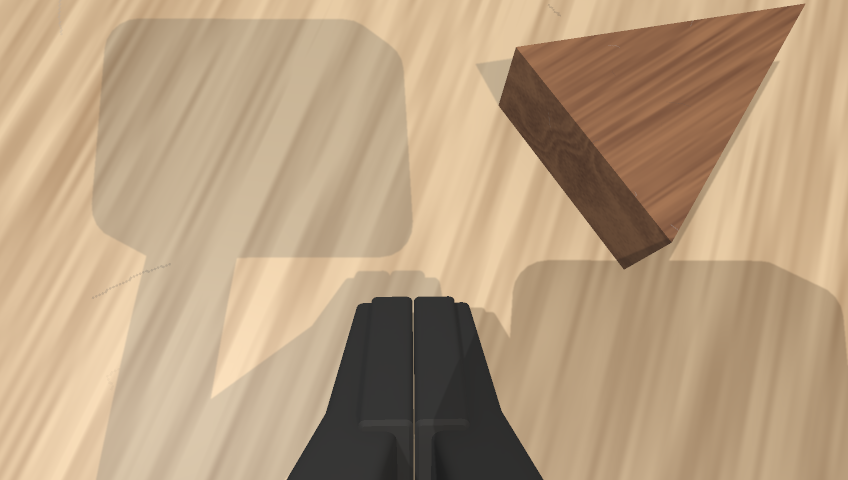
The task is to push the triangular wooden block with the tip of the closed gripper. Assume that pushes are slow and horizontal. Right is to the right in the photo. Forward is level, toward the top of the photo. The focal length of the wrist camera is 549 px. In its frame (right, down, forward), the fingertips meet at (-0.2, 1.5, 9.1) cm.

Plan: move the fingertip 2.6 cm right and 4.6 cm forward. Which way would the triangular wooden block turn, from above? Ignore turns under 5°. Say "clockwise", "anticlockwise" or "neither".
clockwise

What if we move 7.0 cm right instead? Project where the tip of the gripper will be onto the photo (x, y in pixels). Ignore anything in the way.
(827, 333)

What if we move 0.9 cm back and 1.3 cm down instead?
(414, 389)
